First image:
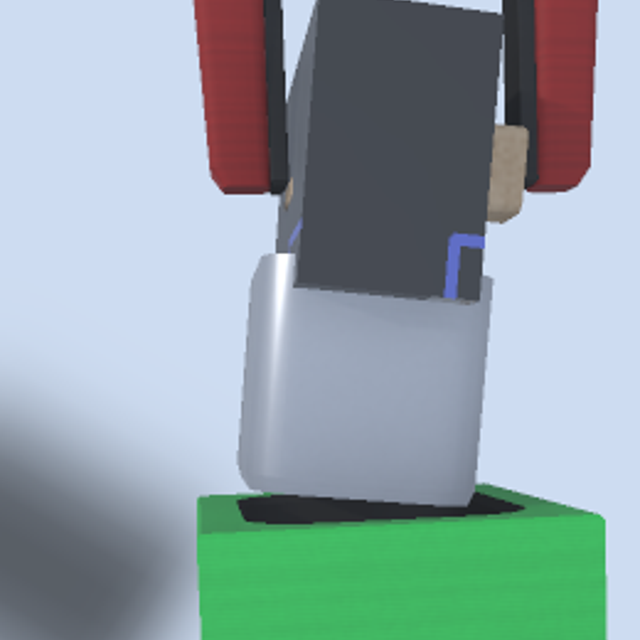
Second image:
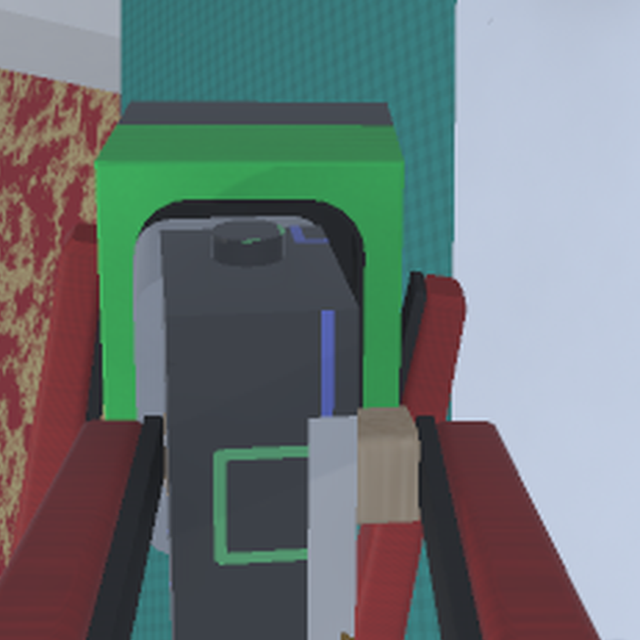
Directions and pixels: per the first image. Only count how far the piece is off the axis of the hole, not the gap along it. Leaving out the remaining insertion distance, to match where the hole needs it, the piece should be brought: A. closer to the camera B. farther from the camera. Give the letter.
A

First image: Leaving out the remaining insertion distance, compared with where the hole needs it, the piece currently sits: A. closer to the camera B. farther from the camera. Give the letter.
B

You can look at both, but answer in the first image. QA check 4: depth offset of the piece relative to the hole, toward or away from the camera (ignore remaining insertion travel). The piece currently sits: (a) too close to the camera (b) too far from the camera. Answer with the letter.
b

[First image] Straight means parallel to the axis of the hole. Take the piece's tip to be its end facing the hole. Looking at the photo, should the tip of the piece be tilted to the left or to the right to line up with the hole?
To the right.

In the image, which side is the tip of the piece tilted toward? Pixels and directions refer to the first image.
Left

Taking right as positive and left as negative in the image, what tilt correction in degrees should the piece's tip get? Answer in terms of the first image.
7°

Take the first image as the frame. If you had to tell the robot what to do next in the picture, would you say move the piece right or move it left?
I'd say move it right.

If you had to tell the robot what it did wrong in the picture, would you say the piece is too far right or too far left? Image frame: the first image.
I'd say it's too far left.
